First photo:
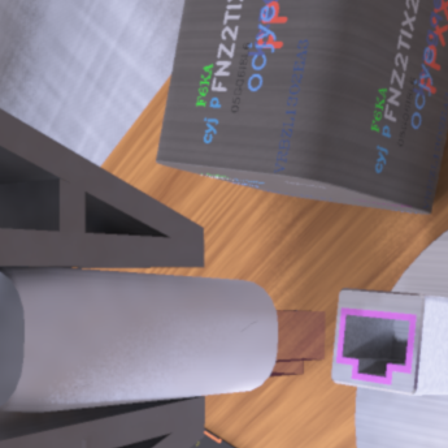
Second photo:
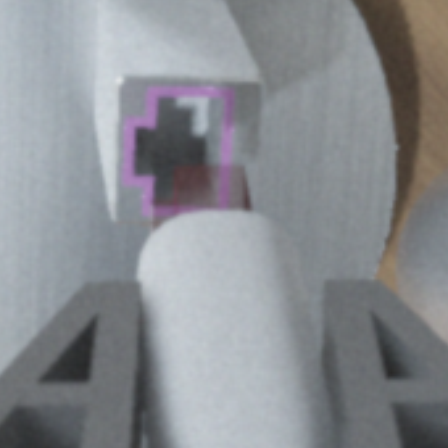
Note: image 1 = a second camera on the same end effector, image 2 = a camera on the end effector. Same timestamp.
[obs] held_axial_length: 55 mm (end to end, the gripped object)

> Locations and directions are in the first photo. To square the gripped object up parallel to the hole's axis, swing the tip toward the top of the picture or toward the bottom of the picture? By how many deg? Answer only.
3 degrees down

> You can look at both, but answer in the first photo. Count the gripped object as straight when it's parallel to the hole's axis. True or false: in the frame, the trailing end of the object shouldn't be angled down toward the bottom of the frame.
True

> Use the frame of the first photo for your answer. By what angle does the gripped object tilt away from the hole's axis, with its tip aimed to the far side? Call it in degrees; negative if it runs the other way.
+6

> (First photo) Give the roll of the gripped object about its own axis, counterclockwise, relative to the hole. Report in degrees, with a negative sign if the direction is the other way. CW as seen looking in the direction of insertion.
+4

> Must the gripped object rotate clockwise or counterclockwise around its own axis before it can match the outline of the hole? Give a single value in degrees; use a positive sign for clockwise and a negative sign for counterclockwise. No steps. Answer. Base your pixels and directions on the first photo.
+4

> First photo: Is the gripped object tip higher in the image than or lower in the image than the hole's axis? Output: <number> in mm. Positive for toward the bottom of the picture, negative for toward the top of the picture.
0
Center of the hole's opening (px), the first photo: x=375, y=339
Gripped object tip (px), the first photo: x=290, y=333
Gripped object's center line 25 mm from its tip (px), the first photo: x=177, y=335
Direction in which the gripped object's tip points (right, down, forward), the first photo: [0.59, 0.05, 0.81]
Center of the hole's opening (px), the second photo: x=187, y=152
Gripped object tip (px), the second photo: x=208, y=220
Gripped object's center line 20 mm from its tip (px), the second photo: x=221, y=318
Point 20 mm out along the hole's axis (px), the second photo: x=207, y=214
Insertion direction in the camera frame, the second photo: [-0.08, -0.38, 0.92]
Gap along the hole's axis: 22 mm
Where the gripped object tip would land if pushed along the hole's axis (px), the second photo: x=187, y=152
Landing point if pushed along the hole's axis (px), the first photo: x=375, y=339

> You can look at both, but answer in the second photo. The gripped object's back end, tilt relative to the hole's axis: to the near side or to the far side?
Far side

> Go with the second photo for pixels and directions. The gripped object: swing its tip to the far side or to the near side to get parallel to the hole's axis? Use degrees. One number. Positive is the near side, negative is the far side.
-5
